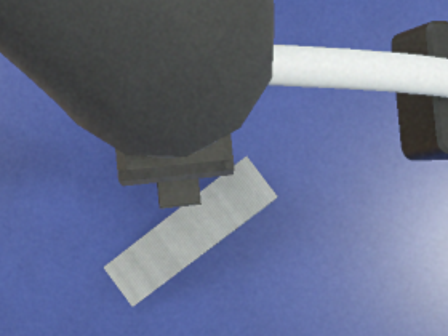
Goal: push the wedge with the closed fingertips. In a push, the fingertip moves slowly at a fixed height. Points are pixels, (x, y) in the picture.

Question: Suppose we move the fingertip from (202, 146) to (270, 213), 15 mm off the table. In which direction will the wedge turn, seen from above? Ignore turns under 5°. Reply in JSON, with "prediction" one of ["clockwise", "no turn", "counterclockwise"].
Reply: {"prediction": "clockwise"}
